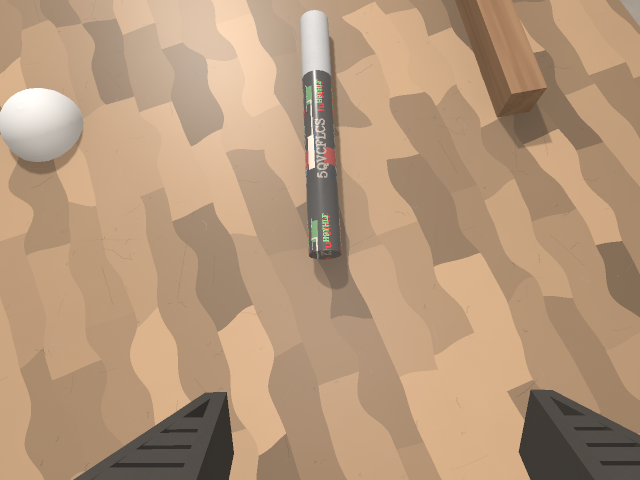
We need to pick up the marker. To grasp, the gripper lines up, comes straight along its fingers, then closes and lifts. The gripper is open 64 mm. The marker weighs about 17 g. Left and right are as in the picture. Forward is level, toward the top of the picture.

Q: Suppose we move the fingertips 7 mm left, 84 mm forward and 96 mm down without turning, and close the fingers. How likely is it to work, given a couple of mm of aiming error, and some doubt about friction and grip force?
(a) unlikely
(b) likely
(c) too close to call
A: c
